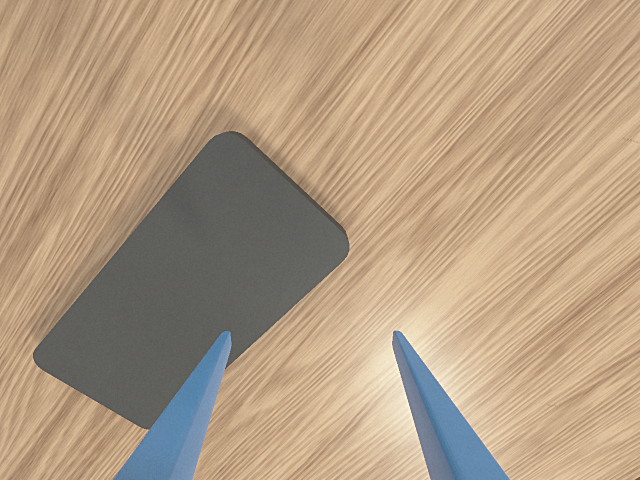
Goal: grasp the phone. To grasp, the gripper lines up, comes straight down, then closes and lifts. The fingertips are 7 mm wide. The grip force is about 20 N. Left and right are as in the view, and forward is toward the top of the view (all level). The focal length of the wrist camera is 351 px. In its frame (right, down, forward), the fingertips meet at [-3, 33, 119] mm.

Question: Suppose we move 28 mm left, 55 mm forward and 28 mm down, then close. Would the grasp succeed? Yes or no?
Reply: No

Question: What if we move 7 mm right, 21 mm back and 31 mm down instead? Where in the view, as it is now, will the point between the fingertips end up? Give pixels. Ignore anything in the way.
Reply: [327, 332]

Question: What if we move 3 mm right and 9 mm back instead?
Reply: [321, 358]

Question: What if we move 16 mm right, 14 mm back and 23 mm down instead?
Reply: [350, 329]
